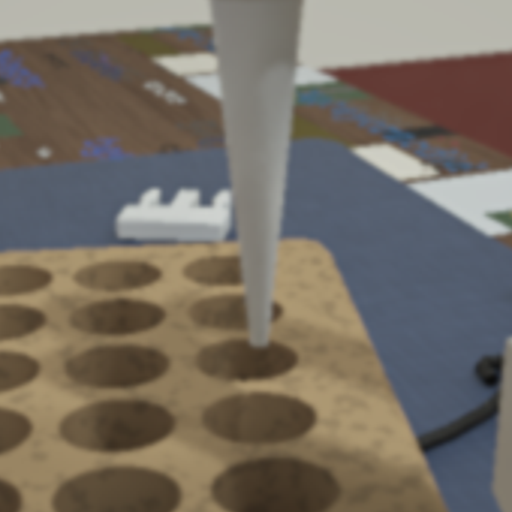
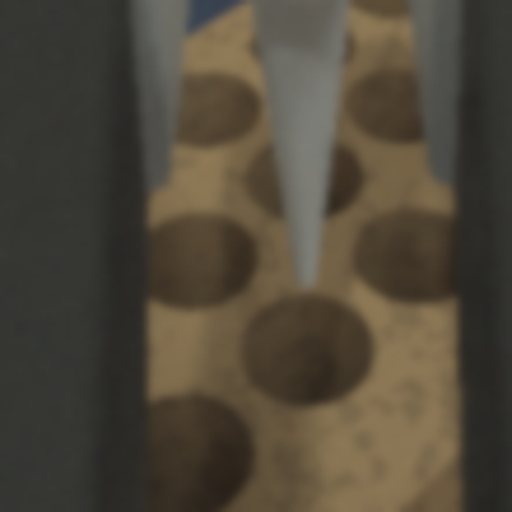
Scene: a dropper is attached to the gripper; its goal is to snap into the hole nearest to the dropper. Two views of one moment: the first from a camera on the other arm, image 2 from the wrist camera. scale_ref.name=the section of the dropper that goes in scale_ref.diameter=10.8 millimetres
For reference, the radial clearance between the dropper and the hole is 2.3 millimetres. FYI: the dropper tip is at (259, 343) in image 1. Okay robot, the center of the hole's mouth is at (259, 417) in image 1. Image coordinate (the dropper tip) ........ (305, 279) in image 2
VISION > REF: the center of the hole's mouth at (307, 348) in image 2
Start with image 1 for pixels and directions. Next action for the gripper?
It's lined up and straight, so slide it straight in.
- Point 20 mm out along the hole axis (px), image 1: (257, 274)
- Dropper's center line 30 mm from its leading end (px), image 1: (257, 106)
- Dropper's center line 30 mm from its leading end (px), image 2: (301, 61)
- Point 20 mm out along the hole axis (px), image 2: (304, 215)
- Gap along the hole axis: 10.7 mm
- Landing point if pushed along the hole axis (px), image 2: (307, 348)
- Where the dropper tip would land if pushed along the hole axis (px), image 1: (259, 417)
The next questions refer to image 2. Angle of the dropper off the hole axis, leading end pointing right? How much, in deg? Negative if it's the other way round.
-0.1
